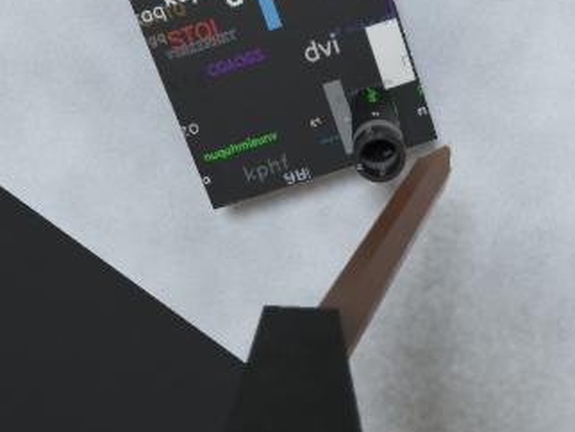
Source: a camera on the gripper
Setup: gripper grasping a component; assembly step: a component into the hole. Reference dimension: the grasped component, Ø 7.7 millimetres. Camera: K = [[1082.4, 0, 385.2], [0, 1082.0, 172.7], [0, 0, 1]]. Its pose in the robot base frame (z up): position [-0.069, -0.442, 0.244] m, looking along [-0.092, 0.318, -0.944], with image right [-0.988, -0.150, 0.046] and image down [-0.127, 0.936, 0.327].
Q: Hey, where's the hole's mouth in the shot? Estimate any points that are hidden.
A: (379, 158)
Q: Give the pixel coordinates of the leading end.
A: (449, 144)
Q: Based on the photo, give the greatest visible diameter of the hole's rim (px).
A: 40
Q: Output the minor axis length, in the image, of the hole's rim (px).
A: 38
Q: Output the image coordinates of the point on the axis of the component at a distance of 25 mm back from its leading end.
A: (423, 185)
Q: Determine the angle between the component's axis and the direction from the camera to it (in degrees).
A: 21
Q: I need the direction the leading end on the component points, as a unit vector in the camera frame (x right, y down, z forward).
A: [0.24, -0.33, 0.91]
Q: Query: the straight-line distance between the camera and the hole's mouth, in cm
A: 23.3 cm
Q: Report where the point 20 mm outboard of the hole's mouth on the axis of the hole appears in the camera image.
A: (383, 190)
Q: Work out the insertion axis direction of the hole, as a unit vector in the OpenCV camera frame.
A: [-0.05, -0.33, 0.94]
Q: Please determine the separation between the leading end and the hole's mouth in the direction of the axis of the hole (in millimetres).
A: 8.8
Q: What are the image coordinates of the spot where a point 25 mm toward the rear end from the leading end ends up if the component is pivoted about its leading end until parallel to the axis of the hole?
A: (462, 185)
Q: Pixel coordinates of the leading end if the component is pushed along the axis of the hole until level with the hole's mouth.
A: (445, 132)
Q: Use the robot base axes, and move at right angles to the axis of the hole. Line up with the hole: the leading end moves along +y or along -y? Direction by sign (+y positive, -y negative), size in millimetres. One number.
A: +7.7
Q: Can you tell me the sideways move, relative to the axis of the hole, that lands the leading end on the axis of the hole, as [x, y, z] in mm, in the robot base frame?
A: [13.0, 7.7, 0.0]
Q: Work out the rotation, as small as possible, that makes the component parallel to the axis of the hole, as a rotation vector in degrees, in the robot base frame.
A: [3, -16, 0]
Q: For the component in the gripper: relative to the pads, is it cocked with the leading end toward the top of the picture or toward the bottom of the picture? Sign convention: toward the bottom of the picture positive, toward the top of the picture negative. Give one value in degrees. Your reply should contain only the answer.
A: -2
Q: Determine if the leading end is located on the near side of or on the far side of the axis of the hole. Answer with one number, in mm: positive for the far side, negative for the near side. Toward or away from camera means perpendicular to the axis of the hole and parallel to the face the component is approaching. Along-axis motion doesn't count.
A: -2.5
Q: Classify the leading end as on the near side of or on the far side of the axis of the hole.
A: Near side
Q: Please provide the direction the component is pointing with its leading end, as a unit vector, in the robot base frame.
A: [-0.28, -0.06, -0.96]
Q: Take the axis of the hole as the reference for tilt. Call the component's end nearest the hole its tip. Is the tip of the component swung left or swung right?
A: It's swung right.
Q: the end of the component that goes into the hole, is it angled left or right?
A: right
